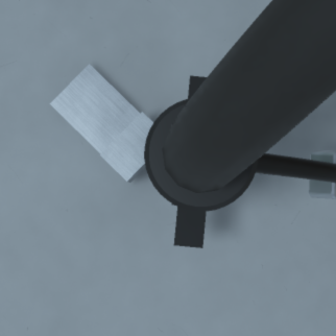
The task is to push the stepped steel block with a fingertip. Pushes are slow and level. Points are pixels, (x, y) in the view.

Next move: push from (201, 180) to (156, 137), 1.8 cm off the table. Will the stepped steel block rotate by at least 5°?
Yes.
